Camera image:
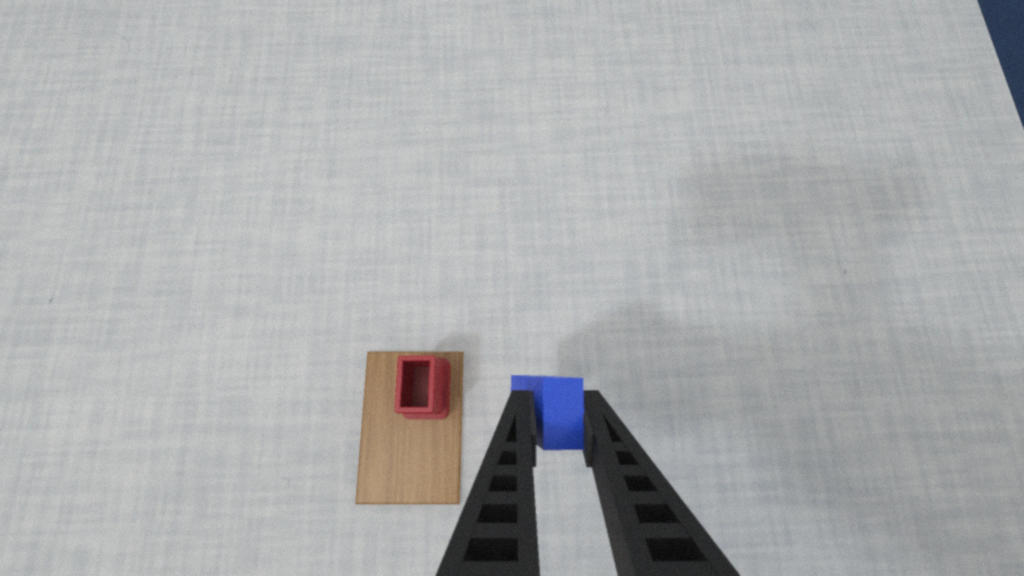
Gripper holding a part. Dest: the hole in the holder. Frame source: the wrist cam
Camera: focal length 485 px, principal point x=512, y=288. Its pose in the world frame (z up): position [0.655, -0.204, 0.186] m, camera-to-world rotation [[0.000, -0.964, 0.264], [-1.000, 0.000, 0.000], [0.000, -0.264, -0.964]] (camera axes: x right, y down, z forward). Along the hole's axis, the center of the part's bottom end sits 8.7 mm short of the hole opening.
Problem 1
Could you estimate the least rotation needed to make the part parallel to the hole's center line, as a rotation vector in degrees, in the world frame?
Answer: [-8, 6, 0]
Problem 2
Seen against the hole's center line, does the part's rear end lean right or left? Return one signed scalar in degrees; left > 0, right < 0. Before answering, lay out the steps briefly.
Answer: Tip at x=524, y=399
50 mm back along its center line: x=557, y=411
If it were straight, that would be at x=529, y=390
The difference has a component of 27.9 px right
At about 4.1 px/mm, that's 27.9 / 4.1 = 6.8 mm
Its rear end leans asin(6.8 / 50) = 8° that way, so its tip points left
So: -8
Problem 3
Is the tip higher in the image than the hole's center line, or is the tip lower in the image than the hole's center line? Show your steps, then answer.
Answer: Tip at x=524, y=399, hole at x=415, y=383
Gap along the axis ≈ 8.7 mm
Pushed straight in, it lands at x=523, y=400
Its miss has a component of 16.4 px down in the image
Scale that way ≈ 2.82 px/mm
Offset = 16.4 / 2.82 = 5.8 mm
So: Lower
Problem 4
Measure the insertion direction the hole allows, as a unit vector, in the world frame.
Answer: [0.00, 0.00, -1.00]
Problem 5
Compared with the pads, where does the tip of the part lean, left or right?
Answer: Left
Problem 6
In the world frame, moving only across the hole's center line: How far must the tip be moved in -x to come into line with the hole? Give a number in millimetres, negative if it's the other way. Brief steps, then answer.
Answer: Move right ≈ -39.6 mm, along [0.00, -1.00, 0.00]
Move down in the image ≈ -5.8 mm, along [-1.00, 0.00, 0.00]
x: -39.6 × 0.0 + -5.8 × -1.0 = 5.8 mm
So: -5.8
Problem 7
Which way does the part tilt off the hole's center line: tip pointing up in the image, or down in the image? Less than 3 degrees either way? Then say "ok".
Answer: Up
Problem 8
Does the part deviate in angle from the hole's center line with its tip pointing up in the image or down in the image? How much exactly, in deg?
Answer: 6 degrees up
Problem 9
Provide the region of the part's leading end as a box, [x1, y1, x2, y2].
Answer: [510, 375, 538, 423]
